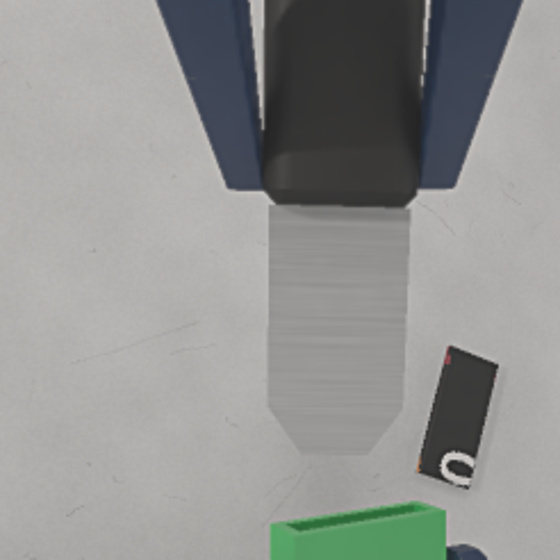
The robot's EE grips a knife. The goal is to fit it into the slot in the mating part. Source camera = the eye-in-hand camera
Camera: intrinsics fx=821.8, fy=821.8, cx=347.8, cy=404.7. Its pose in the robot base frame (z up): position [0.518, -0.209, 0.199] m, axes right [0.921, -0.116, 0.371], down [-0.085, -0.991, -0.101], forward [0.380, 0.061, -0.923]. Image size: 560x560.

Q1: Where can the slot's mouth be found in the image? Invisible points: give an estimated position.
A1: (360, 516)
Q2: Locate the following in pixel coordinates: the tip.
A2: (334, 454)
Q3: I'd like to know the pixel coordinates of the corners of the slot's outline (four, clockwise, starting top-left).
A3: (284, 524), (414, 503), (431, 509), (299, 531)
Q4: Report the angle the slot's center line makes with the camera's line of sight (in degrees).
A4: 75
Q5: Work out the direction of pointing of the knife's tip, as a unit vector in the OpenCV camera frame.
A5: [-0.03, 0.98, 0.19]
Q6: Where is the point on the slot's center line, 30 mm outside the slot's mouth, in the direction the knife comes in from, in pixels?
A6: (359, 332)
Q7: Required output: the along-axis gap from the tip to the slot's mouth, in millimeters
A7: 10
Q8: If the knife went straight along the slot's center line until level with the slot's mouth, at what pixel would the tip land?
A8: (334, 511)
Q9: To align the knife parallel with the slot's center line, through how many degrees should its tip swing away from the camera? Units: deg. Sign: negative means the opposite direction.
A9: -4
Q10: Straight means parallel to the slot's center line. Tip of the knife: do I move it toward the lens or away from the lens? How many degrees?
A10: Toward the lens, 4°
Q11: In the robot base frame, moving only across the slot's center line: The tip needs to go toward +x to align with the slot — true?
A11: yes
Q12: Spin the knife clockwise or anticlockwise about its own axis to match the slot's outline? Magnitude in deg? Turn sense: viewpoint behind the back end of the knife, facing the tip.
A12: 30° anticlockwise
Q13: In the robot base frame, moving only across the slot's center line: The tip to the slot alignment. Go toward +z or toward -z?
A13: +z
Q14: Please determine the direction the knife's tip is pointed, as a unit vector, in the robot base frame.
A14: [-0.03, -0.96, -0.29]
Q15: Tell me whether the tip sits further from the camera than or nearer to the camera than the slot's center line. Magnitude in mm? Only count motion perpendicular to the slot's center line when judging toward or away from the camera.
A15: 3 mm further
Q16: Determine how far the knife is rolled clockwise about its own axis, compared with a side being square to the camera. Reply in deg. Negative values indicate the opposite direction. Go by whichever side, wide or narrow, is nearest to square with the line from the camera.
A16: -1
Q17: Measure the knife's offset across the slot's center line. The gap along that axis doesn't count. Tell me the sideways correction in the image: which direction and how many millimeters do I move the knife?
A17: Right, 4 mm
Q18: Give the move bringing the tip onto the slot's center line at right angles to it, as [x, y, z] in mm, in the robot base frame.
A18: [2.6, -1.1, 4.5]
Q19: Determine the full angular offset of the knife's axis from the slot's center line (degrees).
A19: 4
